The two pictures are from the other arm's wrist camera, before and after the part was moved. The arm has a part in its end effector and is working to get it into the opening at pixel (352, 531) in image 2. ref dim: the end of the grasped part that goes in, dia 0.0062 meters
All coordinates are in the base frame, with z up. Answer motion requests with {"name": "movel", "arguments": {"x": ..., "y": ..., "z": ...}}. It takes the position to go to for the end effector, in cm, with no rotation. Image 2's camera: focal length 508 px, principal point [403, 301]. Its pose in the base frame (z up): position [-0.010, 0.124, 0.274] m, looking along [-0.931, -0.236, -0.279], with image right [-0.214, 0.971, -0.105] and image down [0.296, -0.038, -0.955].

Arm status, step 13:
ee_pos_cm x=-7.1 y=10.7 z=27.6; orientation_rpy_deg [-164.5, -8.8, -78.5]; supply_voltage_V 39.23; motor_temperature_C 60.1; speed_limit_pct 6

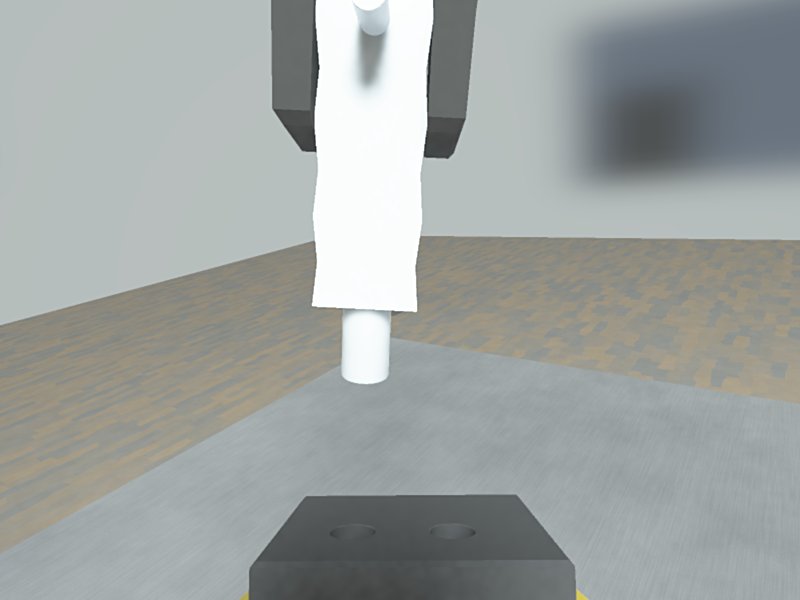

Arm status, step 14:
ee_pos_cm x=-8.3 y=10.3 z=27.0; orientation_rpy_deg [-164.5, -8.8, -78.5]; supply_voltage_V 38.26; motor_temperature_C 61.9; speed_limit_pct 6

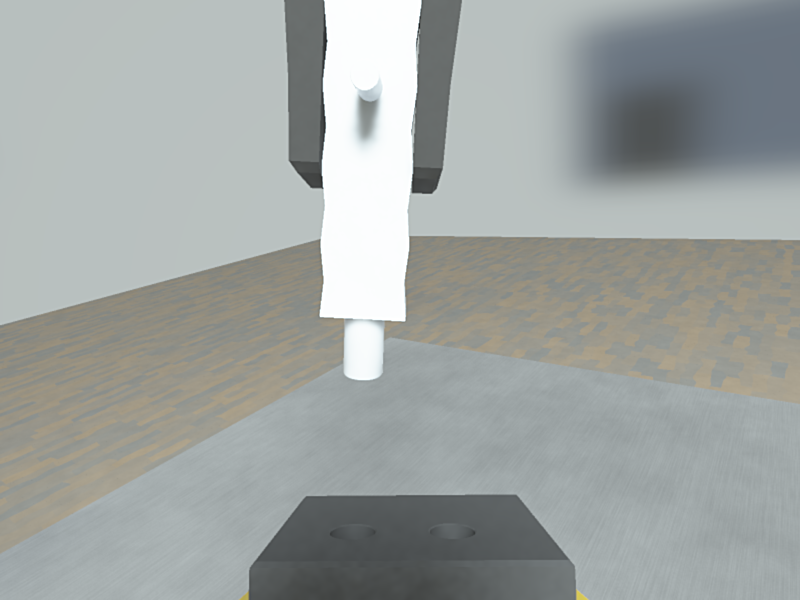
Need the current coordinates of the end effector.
x=-8.3 y=10.3 z=27.0
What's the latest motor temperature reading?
61.9 C
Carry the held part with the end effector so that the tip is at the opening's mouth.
{"name": "movel", "arguments": {"x": -7.3, "y": 10.1, "z": 24.8}}
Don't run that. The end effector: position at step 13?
x=-7.1 y=10.7 z=27.6
